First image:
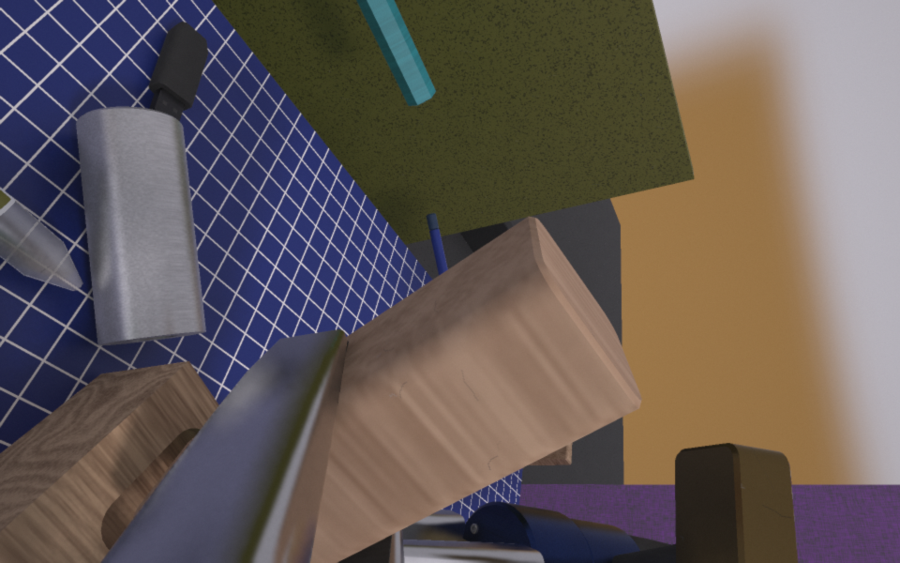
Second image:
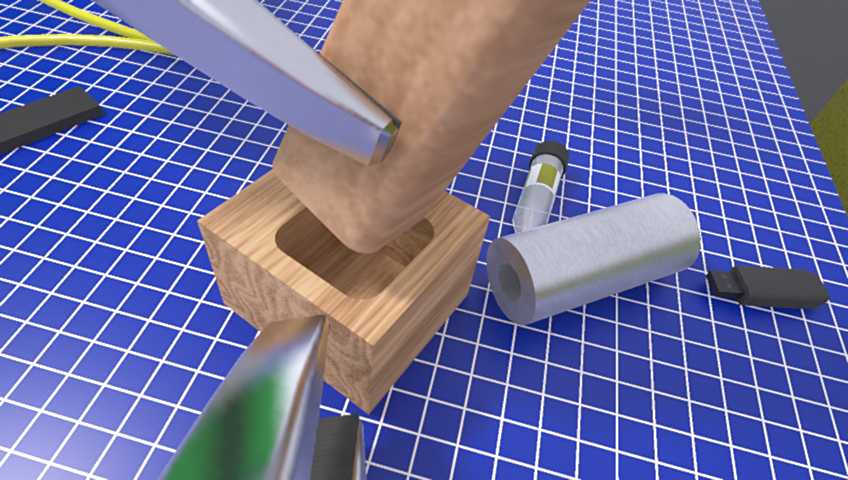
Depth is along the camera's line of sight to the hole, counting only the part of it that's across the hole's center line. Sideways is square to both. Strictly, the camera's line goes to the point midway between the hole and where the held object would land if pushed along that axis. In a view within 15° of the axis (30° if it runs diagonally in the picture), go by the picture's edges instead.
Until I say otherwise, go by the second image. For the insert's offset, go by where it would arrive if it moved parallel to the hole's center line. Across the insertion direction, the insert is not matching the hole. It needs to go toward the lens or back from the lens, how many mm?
Toward the lens, 3 mm.
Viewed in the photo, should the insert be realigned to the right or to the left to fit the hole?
Right
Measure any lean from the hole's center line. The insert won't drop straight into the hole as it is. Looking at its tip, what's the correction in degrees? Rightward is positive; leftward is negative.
+23°
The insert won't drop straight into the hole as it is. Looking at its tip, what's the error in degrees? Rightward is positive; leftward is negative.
-23°
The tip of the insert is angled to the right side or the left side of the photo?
It is angled to the left side.
